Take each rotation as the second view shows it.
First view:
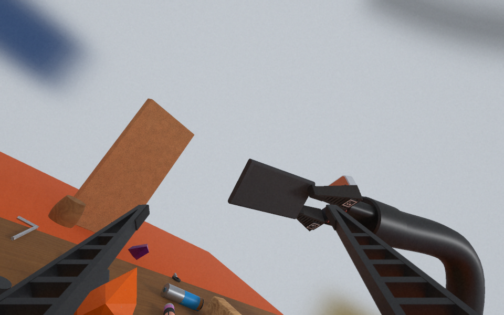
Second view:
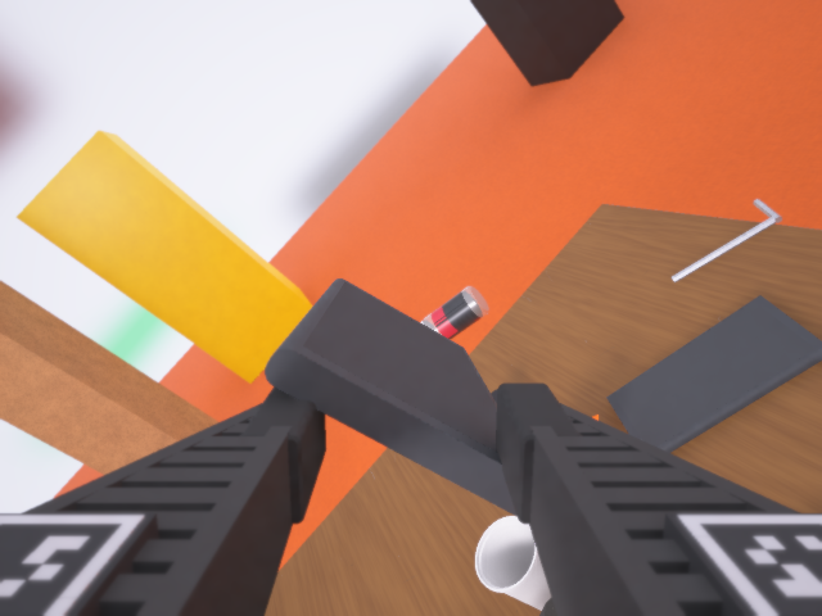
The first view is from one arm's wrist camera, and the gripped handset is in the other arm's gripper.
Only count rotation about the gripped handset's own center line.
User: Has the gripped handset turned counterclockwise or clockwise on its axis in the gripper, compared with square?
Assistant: Clockwise
